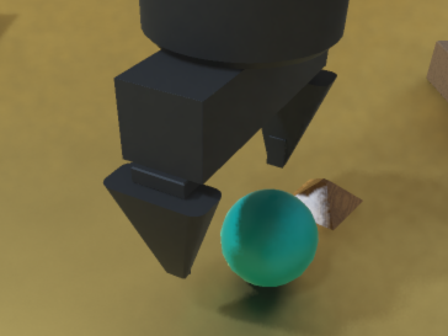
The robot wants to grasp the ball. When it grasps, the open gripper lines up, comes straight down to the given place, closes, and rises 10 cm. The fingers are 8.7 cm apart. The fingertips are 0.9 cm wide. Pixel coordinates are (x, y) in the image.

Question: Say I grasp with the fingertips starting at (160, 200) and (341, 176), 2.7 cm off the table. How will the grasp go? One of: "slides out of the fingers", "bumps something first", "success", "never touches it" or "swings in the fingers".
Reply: never touches it
